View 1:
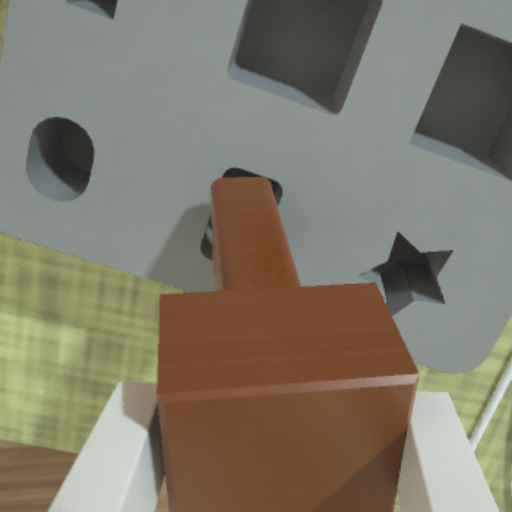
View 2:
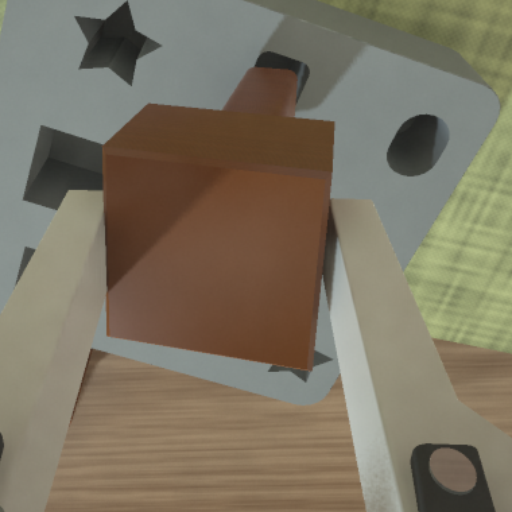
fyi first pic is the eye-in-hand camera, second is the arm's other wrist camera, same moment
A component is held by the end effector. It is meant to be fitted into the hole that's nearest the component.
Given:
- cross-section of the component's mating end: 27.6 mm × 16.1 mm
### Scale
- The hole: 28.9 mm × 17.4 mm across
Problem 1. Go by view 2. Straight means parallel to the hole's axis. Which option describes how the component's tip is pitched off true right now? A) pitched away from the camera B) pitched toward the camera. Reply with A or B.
A
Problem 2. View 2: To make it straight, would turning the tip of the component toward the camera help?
Yes
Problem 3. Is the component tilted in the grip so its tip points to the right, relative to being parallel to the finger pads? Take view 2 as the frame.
Yes
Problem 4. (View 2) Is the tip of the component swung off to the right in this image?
Yes.
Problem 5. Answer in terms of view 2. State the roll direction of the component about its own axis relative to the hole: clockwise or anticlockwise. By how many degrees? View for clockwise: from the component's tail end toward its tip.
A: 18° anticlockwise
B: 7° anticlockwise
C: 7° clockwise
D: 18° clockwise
A
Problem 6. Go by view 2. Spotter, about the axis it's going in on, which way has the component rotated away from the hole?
Counterclockwise
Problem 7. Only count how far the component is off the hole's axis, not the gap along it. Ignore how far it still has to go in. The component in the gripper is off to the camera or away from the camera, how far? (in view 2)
Away from the camera, 1.7 mm.
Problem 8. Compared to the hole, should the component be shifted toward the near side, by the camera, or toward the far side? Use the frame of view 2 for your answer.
Toward the near side, 1.7 mm.
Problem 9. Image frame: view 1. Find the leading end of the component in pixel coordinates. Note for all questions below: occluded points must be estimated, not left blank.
(241, 222)
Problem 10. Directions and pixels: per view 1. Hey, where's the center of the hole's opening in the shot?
(240, 220)
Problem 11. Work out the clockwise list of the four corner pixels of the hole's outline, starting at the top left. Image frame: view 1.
(226, 163), (286, 184), (253, 273), (197, 255)
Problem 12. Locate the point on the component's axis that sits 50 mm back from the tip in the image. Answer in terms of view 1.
(261, 333)
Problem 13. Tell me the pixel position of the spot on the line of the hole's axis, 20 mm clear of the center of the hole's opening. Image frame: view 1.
(234, 247)
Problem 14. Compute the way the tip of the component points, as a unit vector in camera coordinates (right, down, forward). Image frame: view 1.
[-0.14, -0.54, 0.83]
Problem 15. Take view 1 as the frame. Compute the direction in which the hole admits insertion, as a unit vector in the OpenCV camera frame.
[0.01, -0.43, 0.90]
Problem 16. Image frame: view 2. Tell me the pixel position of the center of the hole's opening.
(270, 96)
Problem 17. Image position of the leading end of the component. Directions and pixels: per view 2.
(269, 110)
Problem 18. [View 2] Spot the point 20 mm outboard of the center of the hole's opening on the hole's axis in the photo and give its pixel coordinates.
(273, 125)
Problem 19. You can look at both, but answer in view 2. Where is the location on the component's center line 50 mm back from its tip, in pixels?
(243, 174)
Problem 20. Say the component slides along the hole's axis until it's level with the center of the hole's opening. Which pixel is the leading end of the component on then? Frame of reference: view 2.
(268, 101)
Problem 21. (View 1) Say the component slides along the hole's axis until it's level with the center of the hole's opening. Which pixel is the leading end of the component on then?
(242, 214)
